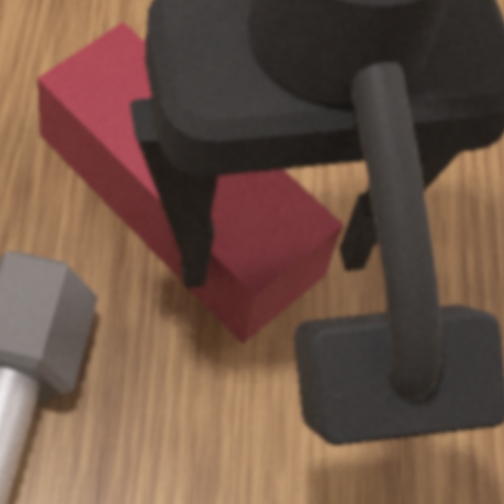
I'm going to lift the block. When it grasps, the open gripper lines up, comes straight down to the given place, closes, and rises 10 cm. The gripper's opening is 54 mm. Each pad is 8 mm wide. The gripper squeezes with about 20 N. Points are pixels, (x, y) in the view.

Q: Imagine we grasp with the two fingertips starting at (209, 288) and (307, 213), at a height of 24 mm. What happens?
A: It's held firmly, and lifts cleanly.
